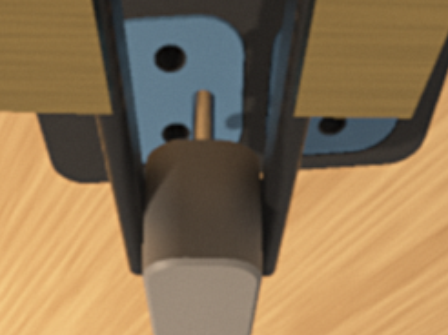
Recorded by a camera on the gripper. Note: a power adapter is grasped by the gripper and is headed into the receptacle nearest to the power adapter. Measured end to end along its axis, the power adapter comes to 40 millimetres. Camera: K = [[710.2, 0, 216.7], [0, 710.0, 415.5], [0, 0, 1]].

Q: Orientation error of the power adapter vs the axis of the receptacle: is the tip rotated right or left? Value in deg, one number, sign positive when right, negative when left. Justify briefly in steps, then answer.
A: Tip at (203, 128)
30 mm back along its center line: (202, 265)
If it were straight, that would be at (214, 250)
The difference has a component of 12.8 px left
At about 5.37 px/mm, that's 12.8 / 5.37 = 2.4 mm
Its rear end leans asin(2.4 / 30) = 5° that way, so its tip points right
Answer: 5
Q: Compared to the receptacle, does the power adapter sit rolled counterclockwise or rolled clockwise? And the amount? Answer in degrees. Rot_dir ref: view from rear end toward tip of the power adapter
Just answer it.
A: clockwise, 1 degree
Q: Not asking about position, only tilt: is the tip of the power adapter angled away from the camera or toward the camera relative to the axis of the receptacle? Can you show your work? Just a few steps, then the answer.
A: If it were straight, the power adapter would be seen about 44° from end-on
It's seen about 53° from end-on
Its rear end leans 53 - 44 = 9° away from the camera, so its tip points toward the camera
Answer: toward
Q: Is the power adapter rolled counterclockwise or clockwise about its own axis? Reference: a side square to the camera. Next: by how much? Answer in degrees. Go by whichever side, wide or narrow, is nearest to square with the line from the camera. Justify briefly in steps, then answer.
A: Across its tip, its midline runs from (192, 128) to (213, 128)
Square to the camera, that would run from (192, 128) to (213, 128)
So it's rolled about 0°
Answer: 0 degrees
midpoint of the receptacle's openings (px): (173, 98)
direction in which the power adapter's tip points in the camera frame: [0.00, -0.97, 0.25]
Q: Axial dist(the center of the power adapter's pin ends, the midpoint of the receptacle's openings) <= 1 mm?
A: no
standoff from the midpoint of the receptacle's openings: 9.6 mm
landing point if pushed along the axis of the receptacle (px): (200, 93)
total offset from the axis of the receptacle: 5.6 mm
